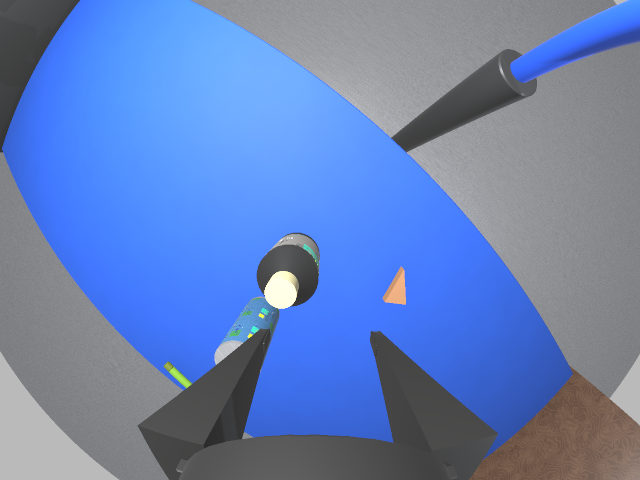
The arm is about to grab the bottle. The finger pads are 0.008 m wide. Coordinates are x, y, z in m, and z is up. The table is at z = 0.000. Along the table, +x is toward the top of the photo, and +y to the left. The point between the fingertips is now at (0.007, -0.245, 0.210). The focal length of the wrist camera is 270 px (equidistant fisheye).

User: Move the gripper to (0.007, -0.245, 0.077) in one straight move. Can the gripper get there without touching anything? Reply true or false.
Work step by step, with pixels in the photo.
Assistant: Path of the gripper's tip: (320, 335) to (321, 276)
Height above the table: 0.210 m to 0.077 m
After 0.060 m, a finger hits the bottle at (281, 296).
Answer: false

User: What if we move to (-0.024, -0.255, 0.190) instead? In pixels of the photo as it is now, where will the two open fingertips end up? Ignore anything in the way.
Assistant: (289, 355) and (375, 356)

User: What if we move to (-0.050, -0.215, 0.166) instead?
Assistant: (251, 362) and (324, 366)
